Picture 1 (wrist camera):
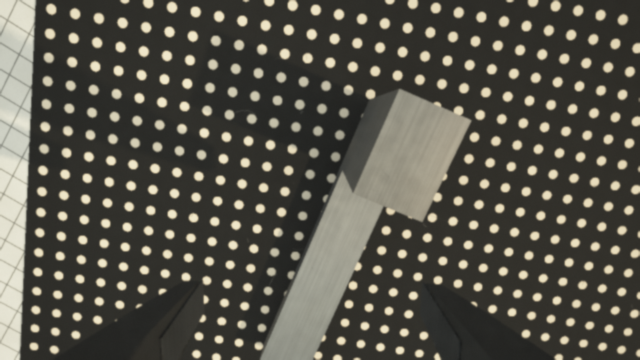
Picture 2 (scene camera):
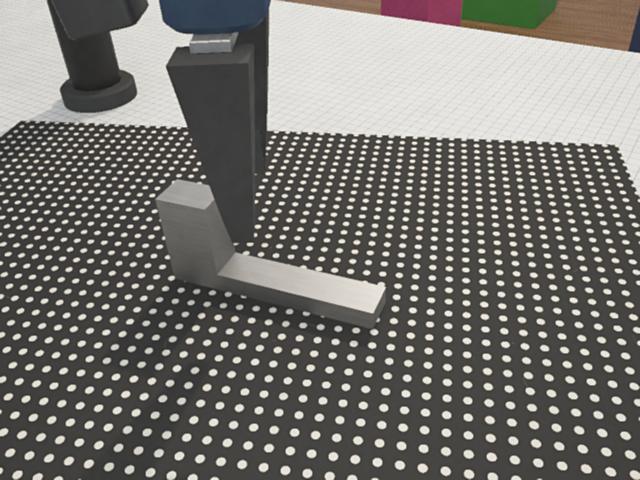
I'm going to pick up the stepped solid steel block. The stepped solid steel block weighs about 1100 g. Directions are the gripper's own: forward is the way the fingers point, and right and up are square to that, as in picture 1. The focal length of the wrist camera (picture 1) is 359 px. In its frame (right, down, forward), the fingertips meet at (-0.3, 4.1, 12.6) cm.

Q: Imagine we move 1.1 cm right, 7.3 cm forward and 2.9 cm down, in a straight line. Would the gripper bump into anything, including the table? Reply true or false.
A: false

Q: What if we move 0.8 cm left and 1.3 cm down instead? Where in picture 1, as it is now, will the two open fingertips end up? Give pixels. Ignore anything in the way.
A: (182, 330) and (395, 333)

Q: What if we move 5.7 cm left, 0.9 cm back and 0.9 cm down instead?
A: (23, 331) and (255, 334)
